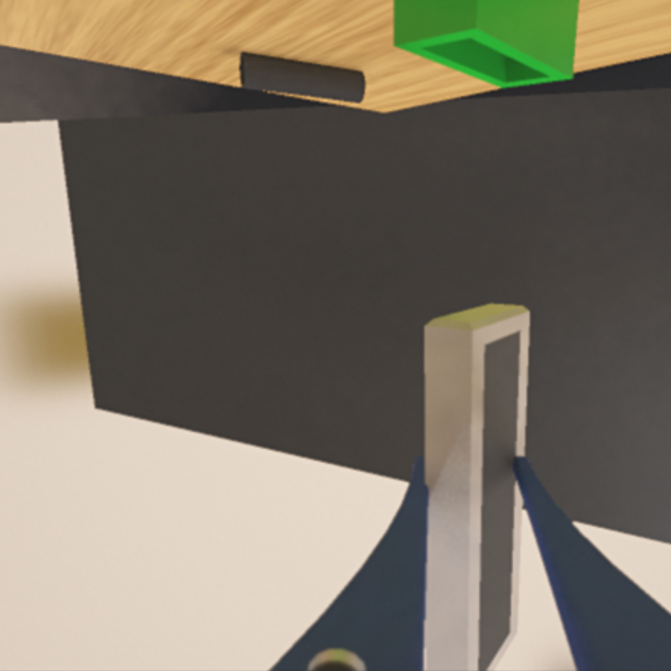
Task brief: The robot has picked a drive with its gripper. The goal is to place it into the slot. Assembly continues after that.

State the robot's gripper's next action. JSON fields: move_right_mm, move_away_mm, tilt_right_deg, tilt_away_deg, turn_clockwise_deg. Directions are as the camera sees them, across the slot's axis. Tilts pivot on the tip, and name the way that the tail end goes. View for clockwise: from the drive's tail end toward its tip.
{"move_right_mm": -0.9, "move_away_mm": 3.5, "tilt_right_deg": -2, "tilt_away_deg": 1, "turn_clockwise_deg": -8}
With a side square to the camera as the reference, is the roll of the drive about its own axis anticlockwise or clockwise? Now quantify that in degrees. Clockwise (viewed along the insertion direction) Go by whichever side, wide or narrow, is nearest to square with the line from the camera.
25 deg anticlockwise
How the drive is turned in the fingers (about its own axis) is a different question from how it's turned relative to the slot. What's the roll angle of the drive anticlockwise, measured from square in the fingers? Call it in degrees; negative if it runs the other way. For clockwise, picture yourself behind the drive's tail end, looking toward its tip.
30
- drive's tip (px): (481, 312)
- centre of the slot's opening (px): (490, 63)
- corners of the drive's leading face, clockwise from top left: (433, 319), (491, 303), (522, 306), (469, 322)
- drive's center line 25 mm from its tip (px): (479, 420)
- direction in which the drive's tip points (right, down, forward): [0.00, -0.98, -0.22]
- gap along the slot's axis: 50.2 mm
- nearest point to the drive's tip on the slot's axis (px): (477, 309)
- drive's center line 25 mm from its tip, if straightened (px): (475, 419)
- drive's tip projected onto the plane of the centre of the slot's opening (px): (495, 58)
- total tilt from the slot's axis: 2 deg
